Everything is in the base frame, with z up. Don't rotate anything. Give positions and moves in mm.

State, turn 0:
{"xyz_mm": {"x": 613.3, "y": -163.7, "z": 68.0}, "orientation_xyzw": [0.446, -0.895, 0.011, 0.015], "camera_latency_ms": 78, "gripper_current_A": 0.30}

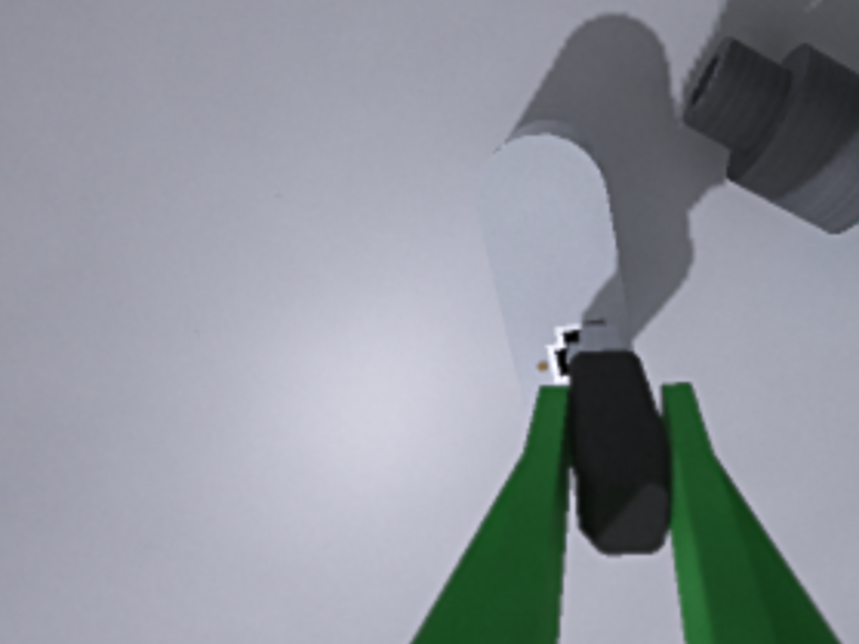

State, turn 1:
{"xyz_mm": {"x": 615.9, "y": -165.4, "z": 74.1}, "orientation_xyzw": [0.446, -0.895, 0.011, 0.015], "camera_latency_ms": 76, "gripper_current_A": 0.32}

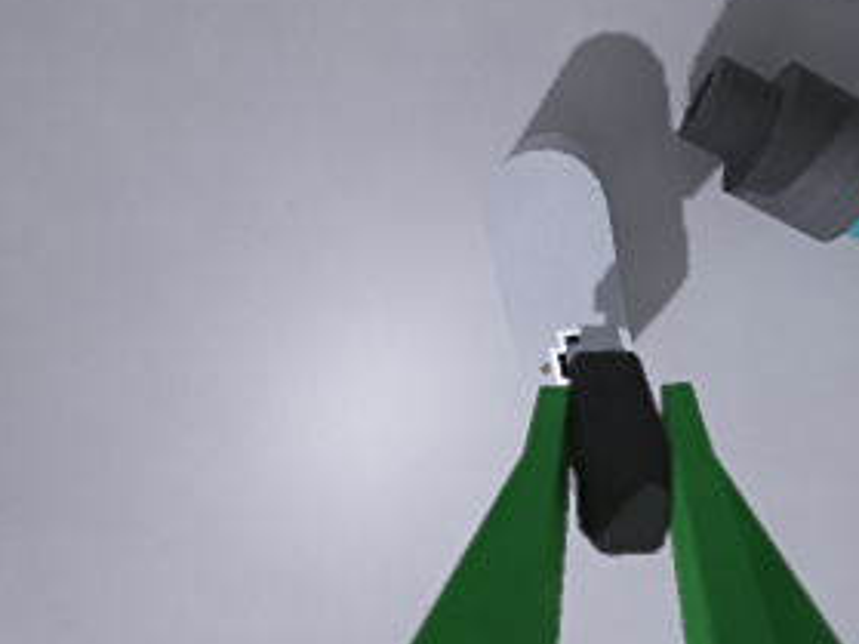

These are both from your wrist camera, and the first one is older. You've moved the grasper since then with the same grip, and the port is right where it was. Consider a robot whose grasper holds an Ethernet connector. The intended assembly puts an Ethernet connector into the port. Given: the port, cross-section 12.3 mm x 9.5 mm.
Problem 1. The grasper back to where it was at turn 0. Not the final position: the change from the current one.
{"x": -2.6, "y": 1.7, "z": -6.1}
